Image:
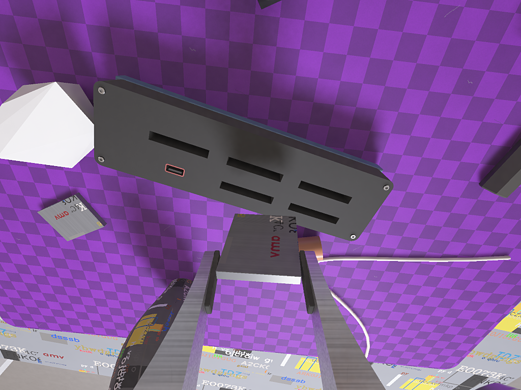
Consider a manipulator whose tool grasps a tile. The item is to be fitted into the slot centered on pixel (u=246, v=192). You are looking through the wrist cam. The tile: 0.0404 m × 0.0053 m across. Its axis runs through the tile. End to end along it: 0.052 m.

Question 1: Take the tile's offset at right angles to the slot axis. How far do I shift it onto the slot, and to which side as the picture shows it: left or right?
15 mm to the left

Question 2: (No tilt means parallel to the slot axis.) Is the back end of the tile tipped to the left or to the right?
left

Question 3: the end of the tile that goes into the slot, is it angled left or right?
right

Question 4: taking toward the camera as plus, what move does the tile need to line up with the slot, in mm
+4 mm

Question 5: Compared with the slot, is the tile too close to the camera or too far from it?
Too far

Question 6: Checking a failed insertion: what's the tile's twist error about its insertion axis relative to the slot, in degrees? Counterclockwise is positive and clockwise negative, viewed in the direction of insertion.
18.6°
